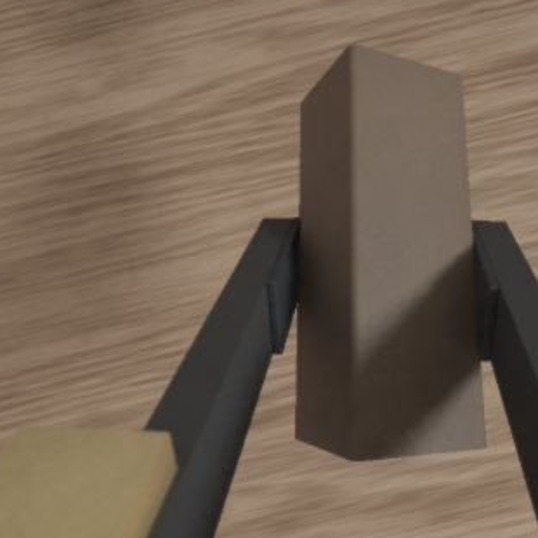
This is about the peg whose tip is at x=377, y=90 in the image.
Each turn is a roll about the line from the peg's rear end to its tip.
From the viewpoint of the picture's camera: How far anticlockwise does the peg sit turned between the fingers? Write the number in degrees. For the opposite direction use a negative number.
-29.8
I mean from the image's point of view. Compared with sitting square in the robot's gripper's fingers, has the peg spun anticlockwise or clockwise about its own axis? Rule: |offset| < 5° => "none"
clockwise
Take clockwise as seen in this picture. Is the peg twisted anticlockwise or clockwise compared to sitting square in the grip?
clockwise
